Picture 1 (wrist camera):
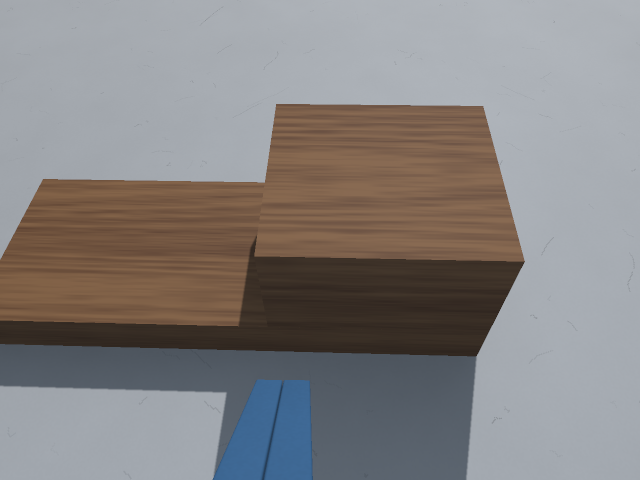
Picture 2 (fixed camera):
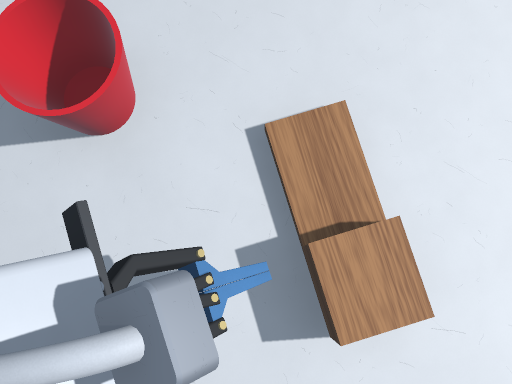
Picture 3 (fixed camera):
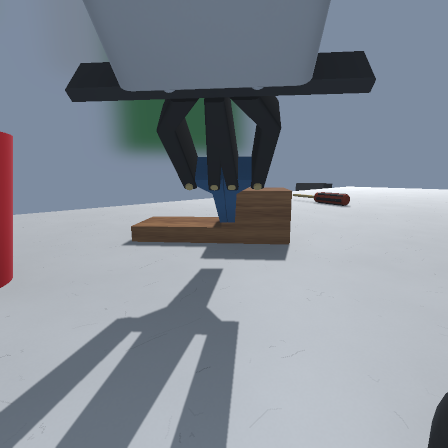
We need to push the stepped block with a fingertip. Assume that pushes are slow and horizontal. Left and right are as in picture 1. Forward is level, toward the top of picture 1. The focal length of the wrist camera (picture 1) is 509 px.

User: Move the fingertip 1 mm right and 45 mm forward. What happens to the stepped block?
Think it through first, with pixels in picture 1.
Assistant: The push goes from (283, 419) to (295, 252).
In picture 1, it goes mostly up.
The center of mass is at (302, 239). Projected to the push's height, it's at (300, 206).
The push's line passes through the center of mass.
Pushing up, through the center of mass, slides it with almost no turn.
Answer: It slides along with almost no turn.
